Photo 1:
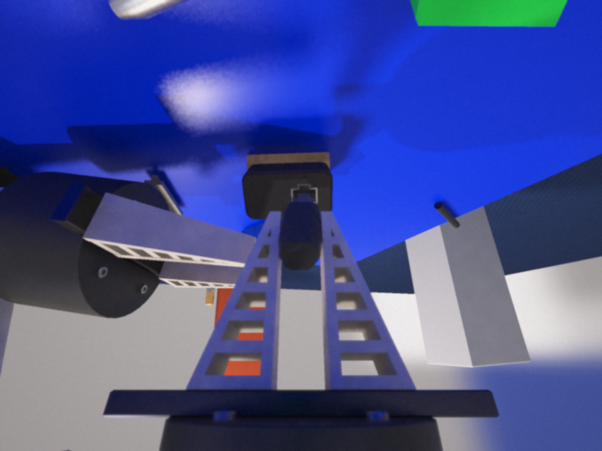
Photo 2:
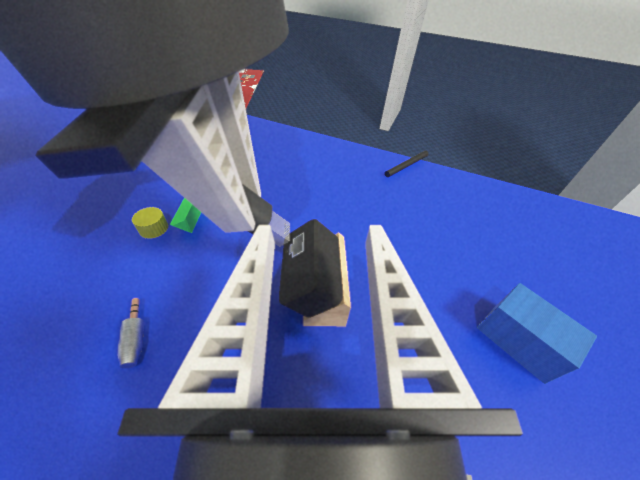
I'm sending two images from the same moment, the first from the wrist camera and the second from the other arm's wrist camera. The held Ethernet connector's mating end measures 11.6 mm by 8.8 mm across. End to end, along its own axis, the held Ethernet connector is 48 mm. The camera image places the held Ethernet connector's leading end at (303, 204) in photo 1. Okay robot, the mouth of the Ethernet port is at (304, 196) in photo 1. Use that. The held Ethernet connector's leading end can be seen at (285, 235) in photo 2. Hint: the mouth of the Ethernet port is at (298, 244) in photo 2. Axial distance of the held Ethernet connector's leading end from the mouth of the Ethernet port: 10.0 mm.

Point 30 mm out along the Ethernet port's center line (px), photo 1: (305, 219)
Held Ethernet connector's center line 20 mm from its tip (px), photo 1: (302, 221)
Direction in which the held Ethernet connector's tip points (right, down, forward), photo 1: [0.04, -0.42, 0.91]
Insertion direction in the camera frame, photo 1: [-0.01, -0.41, 0.91]
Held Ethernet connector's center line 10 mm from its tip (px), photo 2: (270, 225)
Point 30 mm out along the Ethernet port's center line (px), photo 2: (253, 213)
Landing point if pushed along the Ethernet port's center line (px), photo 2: (299, 244)
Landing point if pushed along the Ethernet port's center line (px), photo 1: (303, 197)
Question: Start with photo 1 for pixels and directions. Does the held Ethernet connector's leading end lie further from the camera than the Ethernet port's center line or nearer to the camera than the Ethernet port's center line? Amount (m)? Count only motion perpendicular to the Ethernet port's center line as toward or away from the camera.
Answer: 0.0008 m further
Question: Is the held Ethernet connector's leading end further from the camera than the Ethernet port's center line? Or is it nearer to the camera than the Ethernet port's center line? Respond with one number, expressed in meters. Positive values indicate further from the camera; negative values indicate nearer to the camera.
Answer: 0.0008
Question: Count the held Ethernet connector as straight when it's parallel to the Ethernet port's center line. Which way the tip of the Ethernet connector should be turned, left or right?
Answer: It should be turned to the left.
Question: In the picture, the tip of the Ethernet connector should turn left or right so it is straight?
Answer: left
